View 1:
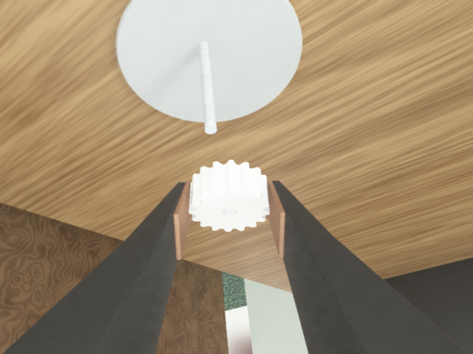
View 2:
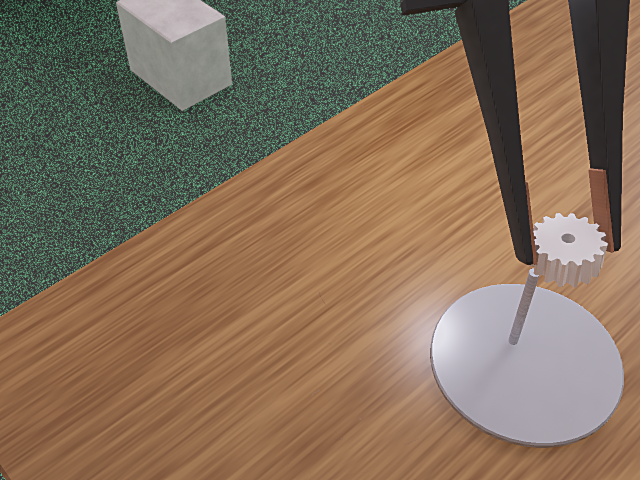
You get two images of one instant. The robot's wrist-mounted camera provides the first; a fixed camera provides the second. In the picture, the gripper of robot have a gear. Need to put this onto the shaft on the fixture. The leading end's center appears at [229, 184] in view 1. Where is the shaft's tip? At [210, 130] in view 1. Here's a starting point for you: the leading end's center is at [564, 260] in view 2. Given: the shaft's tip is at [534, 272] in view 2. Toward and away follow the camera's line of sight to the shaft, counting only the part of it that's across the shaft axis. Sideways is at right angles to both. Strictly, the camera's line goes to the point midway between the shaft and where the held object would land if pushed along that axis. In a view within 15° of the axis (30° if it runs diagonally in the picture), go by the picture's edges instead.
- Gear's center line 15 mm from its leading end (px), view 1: [229, 212]
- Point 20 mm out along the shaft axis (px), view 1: [214, 165]
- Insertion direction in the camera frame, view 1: [-0.11, -0.84, 0.53]
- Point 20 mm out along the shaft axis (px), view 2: [542, 247]
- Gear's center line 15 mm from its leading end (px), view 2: [568, 238]
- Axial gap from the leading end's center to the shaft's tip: 22.8 mm
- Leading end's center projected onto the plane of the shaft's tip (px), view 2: [554, 289]
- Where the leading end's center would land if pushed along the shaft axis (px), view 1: [224, 145]

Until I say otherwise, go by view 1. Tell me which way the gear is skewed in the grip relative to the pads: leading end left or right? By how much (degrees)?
0°

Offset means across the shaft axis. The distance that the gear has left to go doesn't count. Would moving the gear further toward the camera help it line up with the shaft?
Yes

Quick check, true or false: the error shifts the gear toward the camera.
False

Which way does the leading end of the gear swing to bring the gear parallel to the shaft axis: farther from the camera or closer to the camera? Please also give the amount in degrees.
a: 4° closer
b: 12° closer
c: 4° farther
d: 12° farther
a

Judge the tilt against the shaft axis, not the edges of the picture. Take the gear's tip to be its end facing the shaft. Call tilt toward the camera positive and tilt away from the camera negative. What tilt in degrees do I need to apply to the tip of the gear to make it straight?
+4°

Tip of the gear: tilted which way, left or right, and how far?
5° to the right

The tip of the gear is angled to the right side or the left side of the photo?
It is angled to the right side.

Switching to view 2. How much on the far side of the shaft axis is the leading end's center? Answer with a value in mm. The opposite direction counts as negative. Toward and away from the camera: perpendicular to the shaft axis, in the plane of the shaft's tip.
-7.1

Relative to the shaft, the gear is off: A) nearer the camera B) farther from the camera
A
